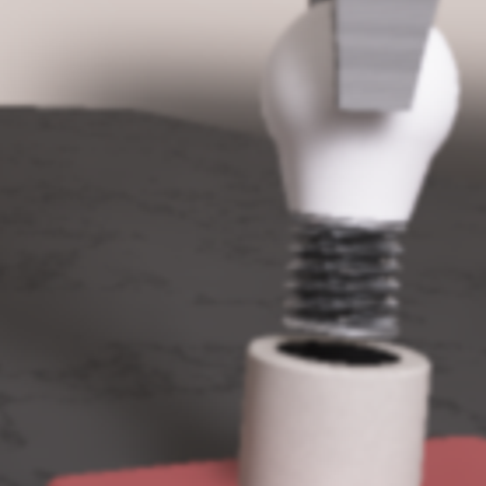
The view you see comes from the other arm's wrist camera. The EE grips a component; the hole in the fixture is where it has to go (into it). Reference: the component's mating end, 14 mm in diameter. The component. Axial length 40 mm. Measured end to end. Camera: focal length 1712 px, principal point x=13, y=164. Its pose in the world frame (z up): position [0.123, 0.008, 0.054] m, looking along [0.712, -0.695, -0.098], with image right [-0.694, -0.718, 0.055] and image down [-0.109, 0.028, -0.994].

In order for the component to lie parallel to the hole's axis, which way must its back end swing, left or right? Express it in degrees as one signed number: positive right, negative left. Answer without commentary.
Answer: 0
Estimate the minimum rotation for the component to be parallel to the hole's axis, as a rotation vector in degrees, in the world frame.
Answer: [-4, -2, 0]
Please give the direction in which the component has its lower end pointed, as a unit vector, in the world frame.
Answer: [-0.04, 0.06, -1.00]
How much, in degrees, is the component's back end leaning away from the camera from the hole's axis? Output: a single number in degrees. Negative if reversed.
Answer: 4
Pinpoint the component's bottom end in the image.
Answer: x=338, y=331
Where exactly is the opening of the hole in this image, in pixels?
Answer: x=338, y=352
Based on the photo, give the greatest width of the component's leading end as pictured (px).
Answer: 114 px
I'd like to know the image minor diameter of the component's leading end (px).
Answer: 12 px
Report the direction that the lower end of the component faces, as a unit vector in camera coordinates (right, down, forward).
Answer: [-0.08, 1.00, 0.03]
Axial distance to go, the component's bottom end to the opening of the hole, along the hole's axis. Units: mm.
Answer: 2.4 mm
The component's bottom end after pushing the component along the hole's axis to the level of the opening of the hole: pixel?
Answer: x=337, y=350
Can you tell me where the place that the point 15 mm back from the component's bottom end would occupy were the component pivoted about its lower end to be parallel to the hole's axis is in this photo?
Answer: x=347, y=207
